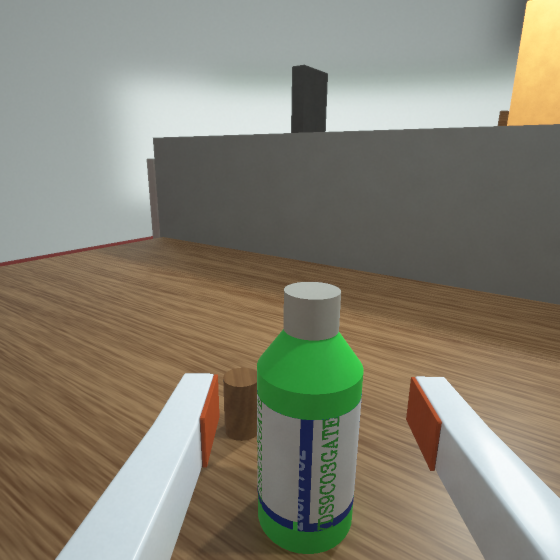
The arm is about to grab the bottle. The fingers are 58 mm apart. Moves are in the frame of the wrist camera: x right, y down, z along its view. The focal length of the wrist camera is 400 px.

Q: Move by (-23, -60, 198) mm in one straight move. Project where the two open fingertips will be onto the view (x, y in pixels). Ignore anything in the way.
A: (227, 249) and (300, 250)

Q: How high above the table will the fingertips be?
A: 128 mm

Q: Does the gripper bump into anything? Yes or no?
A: Yes

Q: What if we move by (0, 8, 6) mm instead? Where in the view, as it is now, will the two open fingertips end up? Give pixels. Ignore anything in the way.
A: (221, 416) and (401, 418)

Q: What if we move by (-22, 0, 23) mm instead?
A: (167, 377) and (326, 379)

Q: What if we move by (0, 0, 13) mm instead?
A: (224, 384) and (396, 387)

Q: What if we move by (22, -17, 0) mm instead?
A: (292, 339) and (481, 342)
